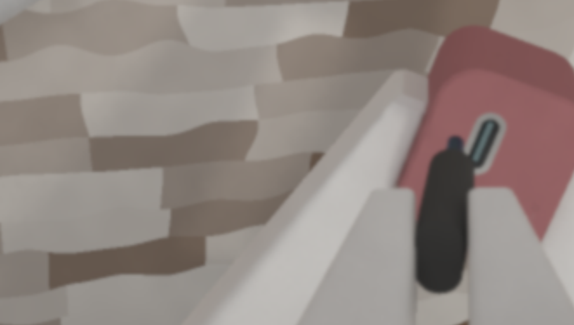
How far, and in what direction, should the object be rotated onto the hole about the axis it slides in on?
21 degrees clockwise
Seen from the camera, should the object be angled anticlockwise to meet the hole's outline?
No
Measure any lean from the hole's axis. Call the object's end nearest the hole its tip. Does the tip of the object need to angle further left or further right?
Further left
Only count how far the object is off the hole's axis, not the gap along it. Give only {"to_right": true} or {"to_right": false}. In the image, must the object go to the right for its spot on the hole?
{"to_right": true}
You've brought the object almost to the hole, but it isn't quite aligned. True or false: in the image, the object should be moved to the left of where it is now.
False
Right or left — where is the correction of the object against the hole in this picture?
Right
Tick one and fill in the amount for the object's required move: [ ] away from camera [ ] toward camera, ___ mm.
Away from camera, 1.9 mm
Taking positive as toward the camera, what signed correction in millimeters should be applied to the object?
-1.9 mm
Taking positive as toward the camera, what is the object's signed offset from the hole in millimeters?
+1.9 mm
